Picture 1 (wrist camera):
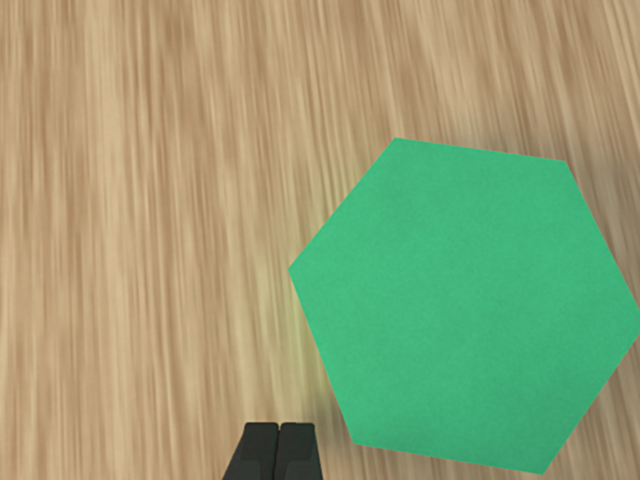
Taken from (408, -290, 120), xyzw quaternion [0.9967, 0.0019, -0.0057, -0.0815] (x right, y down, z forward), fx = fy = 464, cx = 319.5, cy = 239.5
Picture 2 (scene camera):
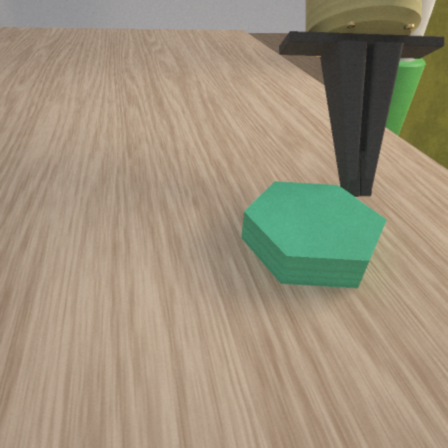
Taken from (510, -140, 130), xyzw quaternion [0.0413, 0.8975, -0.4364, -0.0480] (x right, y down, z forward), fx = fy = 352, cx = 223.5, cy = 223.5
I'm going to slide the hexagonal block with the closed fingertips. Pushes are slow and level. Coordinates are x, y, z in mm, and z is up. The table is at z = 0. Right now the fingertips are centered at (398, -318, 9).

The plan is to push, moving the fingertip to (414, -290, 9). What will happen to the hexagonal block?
It slides, and turns clockwise by about 15° (seen from above).

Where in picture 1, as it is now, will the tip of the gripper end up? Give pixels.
(352, 317)

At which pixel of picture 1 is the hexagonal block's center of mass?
(452, 297)

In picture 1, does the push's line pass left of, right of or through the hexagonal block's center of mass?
Left of it
